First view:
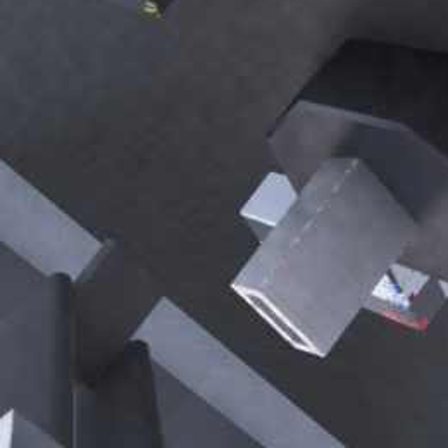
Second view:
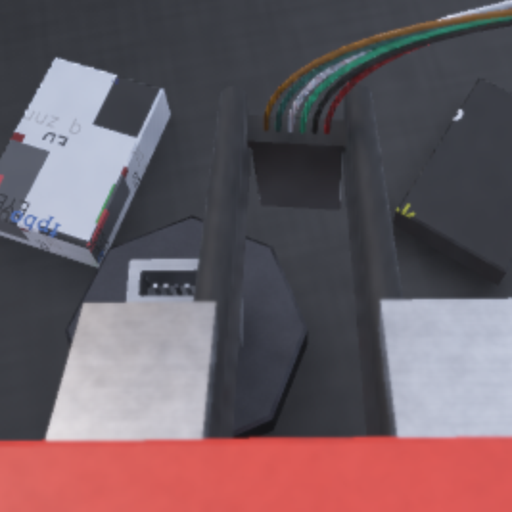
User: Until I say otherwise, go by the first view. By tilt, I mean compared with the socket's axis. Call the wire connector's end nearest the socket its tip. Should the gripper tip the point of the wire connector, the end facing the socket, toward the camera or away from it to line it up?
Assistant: Away from it
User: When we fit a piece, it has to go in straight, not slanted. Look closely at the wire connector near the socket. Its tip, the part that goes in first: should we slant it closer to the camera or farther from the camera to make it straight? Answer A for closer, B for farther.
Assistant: B
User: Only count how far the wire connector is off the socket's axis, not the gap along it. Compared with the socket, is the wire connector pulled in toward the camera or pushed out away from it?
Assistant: Pushed out
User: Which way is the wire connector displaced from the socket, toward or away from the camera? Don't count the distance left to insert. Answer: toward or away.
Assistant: away
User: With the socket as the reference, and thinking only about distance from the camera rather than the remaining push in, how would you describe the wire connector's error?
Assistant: Further from the camera than the target
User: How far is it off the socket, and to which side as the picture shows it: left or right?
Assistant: 26.5 mm to the left
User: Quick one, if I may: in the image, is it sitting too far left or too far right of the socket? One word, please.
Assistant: left
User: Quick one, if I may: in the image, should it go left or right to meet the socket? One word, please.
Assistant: right
